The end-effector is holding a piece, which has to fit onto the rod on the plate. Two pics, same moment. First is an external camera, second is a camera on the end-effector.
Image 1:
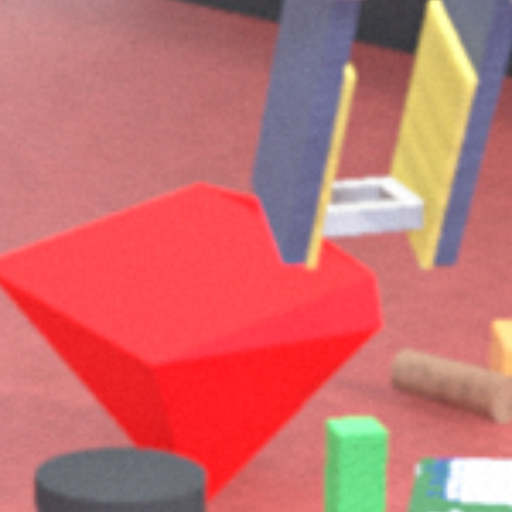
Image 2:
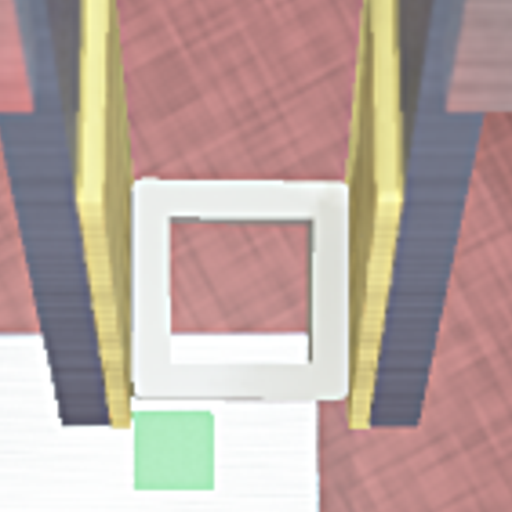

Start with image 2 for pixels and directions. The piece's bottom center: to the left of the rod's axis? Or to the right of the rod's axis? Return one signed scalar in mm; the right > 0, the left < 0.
5.3
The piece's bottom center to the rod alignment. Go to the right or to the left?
Left
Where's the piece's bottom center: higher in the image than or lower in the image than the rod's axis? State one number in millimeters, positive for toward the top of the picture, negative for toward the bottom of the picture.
12.8
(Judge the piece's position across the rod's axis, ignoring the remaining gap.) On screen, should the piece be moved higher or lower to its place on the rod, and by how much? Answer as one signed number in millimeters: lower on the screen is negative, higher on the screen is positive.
-12.8 mm
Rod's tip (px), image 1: (356, 425)
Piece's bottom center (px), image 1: (356, 220)
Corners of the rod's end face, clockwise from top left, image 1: (326, 420), (372, 417), (387, 431), (340, 434)
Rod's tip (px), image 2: (173, 450)
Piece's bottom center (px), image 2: (236, 295)
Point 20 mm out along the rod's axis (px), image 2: (174, 447)
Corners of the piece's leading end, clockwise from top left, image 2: (130, 186), (342, 189), (341, 401), (131, 400)
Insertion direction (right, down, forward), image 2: [-0.04, -0.10, 0.99]
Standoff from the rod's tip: 40.4 mm
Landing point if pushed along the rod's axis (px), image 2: (222, 330)
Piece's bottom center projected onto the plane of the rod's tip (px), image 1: (349, 450)
